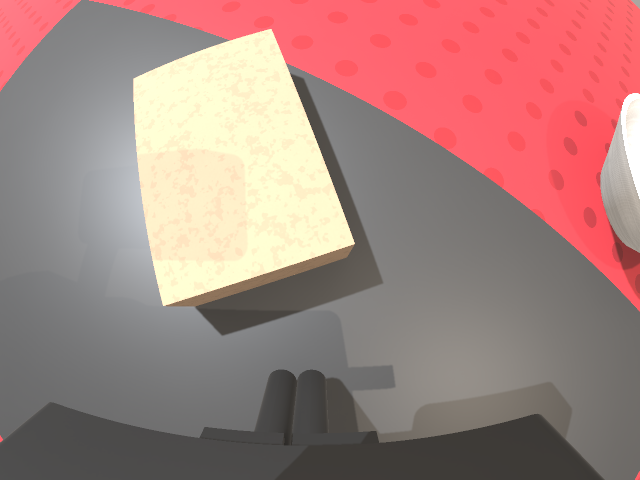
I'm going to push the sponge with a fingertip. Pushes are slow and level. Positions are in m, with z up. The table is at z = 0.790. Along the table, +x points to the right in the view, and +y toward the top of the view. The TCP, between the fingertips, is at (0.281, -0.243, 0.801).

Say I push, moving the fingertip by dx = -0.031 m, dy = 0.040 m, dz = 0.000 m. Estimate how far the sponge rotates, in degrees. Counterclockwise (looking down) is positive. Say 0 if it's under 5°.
-11

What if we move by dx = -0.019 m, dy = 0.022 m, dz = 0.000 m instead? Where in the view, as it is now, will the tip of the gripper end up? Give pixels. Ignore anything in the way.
(243, 323)
